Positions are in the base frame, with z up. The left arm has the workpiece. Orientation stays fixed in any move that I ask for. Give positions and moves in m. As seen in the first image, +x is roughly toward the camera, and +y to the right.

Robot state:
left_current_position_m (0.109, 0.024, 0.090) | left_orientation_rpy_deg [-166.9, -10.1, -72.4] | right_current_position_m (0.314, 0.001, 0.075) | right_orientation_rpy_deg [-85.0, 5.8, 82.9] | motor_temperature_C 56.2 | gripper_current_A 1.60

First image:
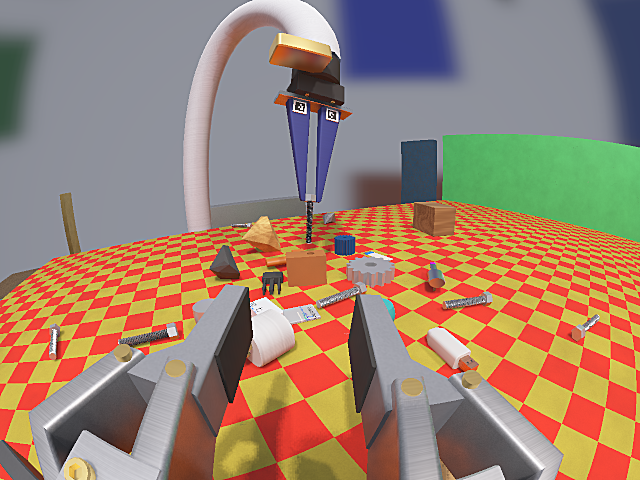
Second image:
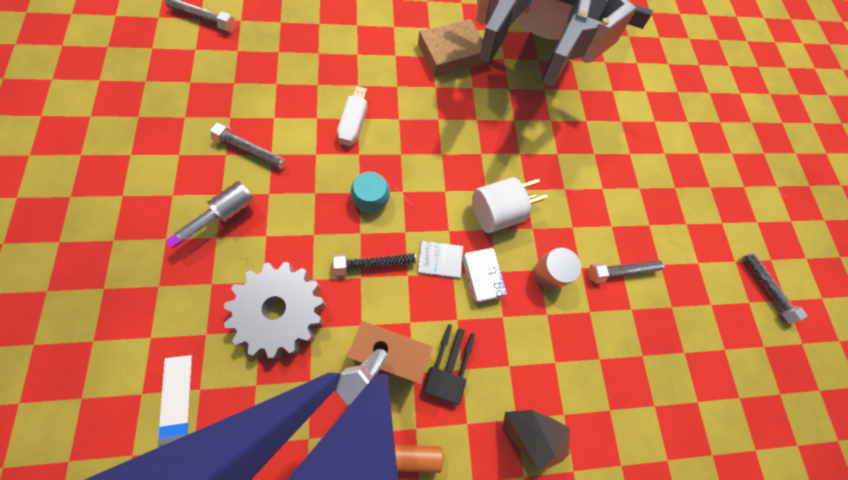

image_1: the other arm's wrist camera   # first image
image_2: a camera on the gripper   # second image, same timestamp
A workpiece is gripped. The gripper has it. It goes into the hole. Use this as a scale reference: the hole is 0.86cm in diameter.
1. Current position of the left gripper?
(0.109, 0.024, 0.090)
